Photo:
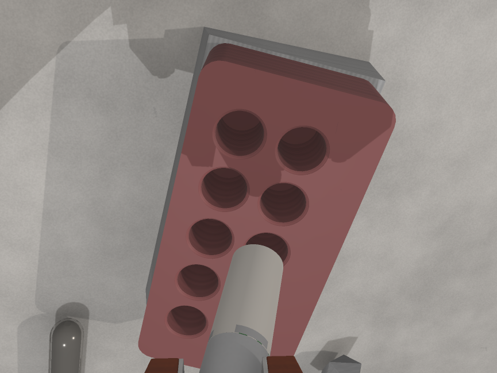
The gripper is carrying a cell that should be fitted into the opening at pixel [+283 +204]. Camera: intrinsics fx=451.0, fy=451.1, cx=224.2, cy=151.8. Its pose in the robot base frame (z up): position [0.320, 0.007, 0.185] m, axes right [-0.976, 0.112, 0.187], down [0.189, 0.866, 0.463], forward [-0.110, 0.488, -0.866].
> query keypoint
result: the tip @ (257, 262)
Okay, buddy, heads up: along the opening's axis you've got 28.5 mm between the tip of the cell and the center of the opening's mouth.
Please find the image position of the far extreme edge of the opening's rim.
(283, 224)
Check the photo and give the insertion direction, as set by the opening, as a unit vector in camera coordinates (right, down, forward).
[0.07, -0.41, 0.91]
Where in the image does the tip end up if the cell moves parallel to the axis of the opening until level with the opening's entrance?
(257, 208)
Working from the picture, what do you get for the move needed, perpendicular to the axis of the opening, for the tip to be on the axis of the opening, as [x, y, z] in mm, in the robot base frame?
[-8.3, -1.0, 2.0]
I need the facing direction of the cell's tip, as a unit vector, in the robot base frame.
[-0.40, -0.01, -0.92]
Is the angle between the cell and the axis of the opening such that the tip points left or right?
Right
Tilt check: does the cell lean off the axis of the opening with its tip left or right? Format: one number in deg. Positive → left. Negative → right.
-9
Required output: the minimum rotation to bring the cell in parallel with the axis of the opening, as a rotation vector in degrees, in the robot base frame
[6, -10, -2]
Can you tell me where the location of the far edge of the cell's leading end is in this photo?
(259, 281)
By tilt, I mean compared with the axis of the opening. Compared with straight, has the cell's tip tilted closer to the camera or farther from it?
Closer to the camera.
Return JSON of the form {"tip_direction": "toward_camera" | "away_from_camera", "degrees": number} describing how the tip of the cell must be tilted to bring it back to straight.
{"tip_direction": "away_from_camera", "degrees": 6}
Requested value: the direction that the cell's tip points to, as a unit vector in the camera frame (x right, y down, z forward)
[0.22, -0.51, 0.83]
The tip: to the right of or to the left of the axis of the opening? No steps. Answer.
Left
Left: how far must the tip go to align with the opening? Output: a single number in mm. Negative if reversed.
-9
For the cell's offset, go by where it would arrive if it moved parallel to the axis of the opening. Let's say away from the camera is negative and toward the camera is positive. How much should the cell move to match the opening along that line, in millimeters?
+1 mm
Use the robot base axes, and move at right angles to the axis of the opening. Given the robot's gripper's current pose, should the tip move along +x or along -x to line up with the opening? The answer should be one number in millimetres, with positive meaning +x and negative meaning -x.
-8
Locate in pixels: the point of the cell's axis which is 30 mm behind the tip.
(236, 359)
